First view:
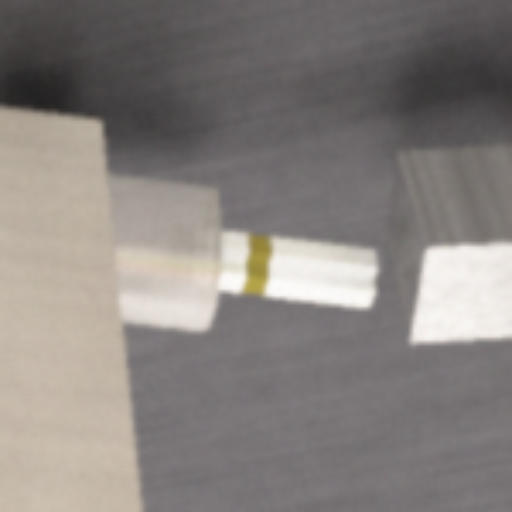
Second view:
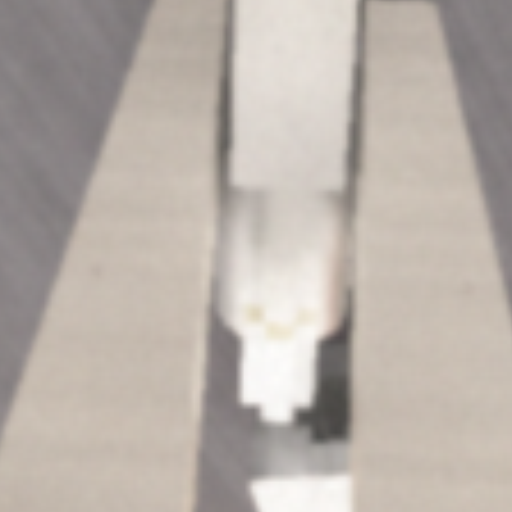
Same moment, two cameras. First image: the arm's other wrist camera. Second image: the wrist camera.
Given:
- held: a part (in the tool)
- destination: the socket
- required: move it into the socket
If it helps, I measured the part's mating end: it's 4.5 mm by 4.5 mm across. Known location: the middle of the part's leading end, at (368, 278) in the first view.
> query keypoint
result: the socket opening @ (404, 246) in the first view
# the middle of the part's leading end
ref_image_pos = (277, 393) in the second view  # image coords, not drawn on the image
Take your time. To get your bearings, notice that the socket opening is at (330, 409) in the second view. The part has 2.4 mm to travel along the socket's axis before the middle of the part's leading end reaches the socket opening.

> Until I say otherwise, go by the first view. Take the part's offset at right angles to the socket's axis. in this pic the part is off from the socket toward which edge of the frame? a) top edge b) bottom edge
b

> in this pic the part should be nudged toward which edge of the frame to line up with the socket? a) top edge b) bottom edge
a

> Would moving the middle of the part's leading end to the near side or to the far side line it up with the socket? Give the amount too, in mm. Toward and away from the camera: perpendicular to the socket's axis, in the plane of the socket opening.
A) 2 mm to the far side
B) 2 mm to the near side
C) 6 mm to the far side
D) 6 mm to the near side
B

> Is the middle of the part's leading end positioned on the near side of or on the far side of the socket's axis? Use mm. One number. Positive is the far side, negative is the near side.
2

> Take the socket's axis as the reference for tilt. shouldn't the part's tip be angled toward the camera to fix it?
yes

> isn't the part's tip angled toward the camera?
no

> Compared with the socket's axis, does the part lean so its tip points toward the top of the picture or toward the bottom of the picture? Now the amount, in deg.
Down, 10°

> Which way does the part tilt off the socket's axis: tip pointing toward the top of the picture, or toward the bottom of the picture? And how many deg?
Down, 10°

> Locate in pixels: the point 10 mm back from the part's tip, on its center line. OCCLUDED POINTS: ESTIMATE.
(243, 263)

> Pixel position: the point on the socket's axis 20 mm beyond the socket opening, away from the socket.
(145, 262)

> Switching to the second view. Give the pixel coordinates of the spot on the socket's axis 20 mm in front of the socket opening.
(283, 229)

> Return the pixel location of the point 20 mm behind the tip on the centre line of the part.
(287, 190)

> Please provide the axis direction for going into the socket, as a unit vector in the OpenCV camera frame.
[0.16, 0.69, 0.71]

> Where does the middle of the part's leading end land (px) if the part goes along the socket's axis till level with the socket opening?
(282, 413)

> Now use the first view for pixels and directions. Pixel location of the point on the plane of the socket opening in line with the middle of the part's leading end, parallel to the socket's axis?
(400, 276)
